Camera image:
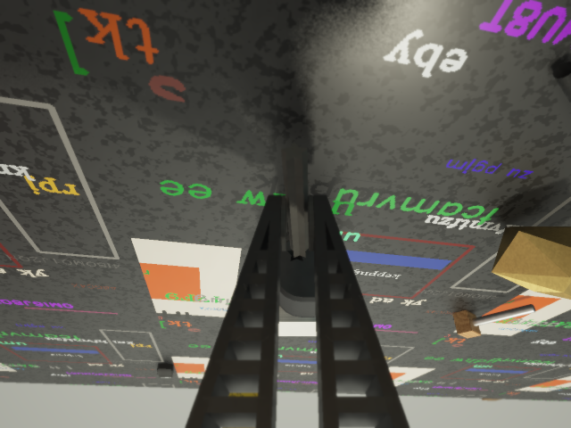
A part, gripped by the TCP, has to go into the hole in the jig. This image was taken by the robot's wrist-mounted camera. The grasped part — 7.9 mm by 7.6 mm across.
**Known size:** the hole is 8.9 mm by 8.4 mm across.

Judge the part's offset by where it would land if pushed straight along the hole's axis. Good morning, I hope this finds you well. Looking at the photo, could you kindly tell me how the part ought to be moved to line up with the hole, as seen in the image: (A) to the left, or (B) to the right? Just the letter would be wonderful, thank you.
A

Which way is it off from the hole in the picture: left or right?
Right

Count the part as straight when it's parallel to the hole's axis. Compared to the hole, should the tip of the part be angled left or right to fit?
Left.

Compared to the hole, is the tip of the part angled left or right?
Right.

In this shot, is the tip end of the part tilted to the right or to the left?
It's tilted to the right.

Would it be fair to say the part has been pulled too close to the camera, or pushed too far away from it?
pulled

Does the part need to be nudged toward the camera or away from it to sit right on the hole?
Away from it

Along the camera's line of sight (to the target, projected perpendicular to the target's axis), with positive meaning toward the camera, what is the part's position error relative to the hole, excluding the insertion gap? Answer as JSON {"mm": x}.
{"mm": 2}
